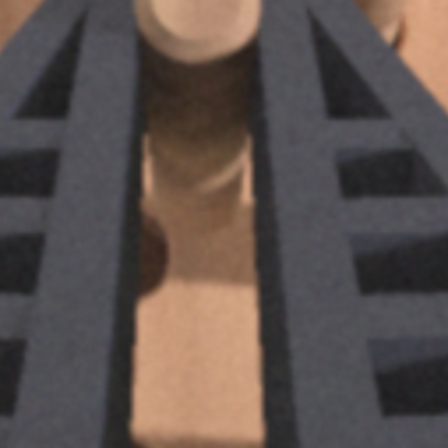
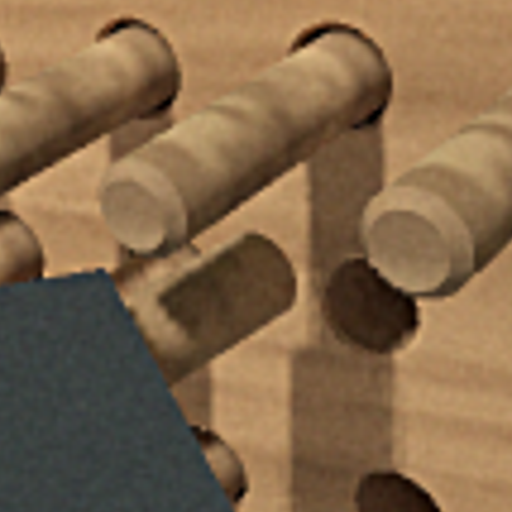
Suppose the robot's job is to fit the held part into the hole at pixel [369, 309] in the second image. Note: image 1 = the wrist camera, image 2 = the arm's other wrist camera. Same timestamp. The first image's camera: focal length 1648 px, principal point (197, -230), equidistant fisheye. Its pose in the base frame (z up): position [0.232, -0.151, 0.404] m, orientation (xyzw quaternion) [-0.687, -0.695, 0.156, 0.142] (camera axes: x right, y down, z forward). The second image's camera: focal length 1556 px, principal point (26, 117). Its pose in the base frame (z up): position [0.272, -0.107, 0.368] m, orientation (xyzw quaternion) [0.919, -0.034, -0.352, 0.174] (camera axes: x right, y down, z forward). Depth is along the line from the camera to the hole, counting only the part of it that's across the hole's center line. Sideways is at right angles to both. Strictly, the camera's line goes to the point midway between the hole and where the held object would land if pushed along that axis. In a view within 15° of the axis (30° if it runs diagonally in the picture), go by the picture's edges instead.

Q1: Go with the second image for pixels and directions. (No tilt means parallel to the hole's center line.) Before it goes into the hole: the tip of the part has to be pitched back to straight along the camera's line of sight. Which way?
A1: Away from the lens

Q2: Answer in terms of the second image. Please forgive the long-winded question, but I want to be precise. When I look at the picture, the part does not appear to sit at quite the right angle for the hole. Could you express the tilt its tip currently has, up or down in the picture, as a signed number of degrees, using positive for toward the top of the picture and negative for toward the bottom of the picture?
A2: -5.0°

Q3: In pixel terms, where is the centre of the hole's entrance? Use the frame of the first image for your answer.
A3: (119, 252)

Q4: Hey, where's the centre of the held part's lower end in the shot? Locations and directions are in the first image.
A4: (197, 195)

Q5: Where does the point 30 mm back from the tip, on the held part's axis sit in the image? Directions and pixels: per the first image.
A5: (197, 48)

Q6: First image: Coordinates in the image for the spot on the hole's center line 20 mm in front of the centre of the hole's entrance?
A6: (100, 212)

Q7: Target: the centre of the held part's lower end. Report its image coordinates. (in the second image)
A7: (268, 269)

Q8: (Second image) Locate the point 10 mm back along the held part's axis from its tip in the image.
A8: (176, 325)

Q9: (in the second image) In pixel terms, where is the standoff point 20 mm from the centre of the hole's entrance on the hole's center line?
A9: (222, 439)

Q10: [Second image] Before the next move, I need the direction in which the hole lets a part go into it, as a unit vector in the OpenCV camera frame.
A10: [0.63, -0.34, 0.69]

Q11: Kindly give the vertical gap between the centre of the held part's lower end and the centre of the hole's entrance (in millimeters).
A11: 7.3 mm

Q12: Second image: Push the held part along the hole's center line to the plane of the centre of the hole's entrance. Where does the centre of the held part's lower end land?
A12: (319, 229)

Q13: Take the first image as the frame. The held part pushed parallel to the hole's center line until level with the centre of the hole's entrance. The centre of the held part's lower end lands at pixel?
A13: (199, 210)

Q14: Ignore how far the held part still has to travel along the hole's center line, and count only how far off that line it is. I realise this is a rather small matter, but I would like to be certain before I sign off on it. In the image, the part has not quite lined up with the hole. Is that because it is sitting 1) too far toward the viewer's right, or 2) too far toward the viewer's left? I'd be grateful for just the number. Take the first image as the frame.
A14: 1
